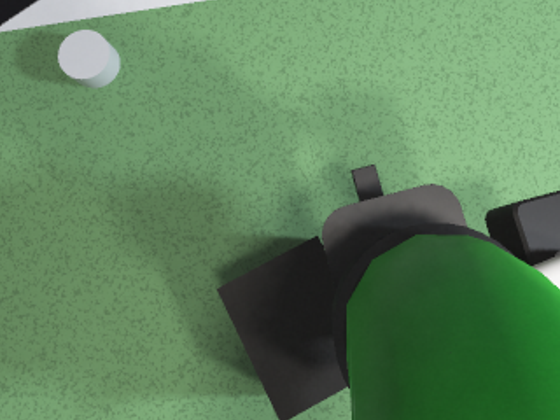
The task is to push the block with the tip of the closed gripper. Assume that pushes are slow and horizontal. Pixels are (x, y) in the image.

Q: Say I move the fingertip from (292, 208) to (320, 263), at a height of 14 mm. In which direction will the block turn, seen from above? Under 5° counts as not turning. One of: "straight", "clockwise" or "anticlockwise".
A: clockwise

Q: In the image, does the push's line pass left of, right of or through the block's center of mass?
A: Right of it

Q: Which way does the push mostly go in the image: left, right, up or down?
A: down
